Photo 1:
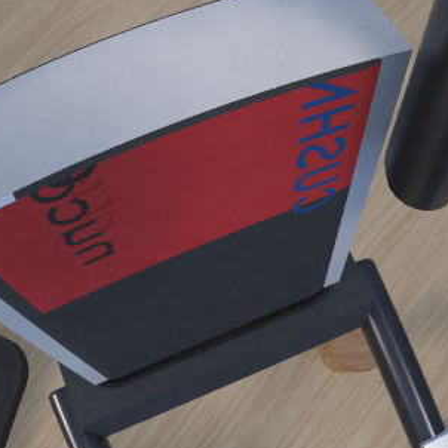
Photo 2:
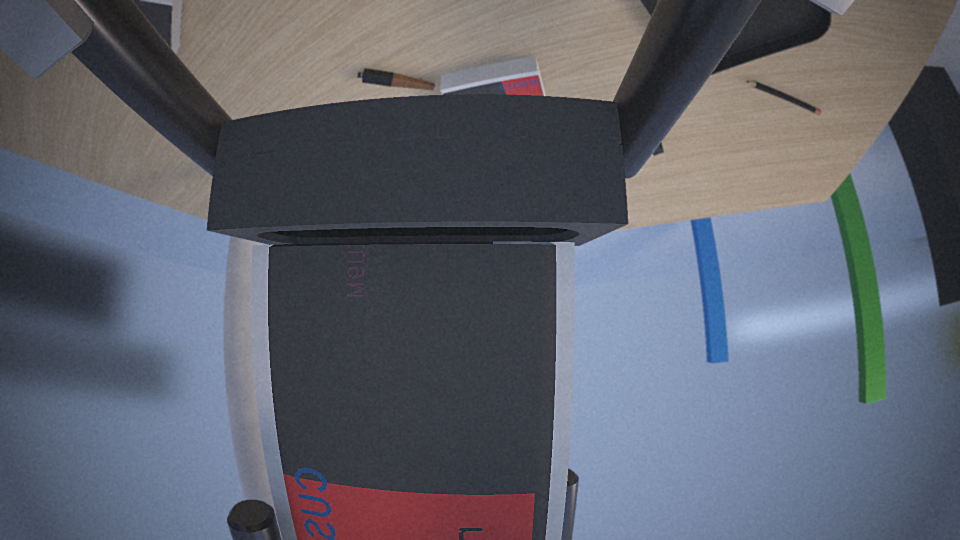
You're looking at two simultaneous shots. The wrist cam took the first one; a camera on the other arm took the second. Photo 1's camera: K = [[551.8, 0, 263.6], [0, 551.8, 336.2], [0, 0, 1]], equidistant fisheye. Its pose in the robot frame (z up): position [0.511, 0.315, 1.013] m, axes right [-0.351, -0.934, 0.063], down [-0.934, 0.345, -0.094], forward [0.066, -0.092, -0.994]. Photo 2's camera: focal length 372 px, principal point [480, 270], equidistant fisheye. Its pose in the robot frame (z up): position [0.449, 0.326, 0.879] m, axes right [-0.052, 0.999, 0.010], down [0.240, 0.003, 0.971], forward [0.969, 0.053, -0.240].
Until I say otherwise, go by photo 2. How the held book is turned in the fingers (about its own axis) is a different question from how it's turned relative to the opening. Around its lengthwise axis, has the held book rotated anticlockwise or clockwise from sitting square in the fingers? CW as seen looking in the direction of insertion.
Anticlockwise
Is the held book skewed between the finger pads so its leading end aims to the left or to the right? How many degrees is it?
0°
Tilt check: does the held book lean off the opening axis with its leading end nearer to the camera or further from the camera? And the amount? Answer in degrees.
0°
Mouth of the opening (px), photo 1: [203, 304]
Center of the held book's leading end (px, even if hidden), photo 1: [202, 302]
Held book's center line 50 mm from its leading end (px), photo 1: [177, 224]
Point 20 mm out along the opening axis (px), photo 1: [195, 280]
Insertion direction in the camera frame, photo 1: [0.00, 0.27, 0.96]
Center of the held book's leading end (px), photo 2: [410, 247]
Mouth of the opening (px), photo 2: [410, 236]
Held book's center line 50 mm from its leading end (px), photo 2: [412, 438]
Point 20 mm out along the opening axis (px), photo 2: [409, 316]
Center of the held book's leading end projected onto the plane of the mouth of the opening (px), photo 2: [410, 236]
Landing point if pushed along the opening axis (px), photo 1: [203, 305]
